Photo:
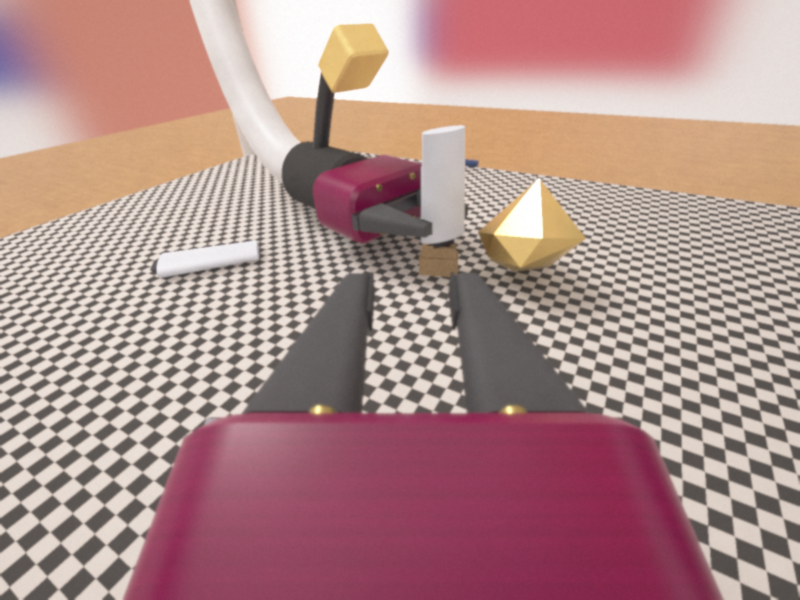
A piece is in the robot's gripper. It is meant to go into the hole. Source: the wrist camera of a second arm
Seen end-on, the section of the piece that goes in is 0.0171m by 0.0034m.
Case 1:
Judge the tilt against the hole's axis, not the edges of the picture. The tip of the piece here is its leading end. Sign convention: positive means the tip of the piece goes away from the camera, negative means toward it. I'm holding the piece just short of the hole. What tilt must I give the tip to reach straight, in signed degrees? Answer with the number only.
-2.3

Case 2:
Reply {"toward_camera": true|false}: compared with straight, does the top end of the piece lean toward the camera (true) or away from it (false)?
{"toward_camera": true}

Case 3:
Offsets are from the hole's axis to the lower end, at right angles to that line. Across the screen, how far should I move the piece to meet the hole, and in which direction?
2.8 mm to the left

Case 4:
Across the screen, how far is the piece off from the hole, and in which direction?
2.8 mm to the right

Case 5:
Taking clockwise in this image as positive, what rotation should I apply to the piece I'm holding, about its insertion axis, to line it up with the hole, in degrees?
+31.7°

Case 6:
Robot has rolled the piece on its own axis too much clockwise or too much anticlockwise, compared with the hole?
anticlockwise

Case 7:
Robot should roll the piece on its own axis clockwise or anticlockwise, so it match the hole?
clockwise
